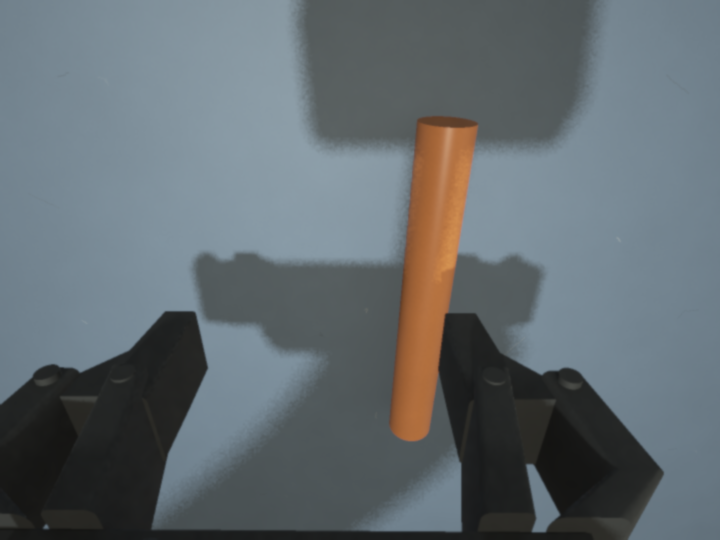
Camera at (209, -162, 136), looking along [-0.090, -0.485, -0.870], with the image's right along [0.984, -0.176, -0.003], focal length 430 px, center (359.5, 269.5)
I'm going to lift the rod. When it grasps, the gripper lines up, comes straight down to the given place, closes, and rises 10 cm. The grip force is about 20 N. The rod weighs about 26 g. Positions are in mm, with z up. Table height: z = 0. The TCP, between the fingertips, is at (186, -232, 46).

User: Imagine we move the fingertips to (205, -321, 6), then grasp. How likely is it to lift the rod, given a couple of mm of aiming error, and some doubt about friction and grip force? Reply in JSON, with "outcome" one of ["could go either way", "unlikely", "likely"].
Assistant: {"outcome": "could go either way"}
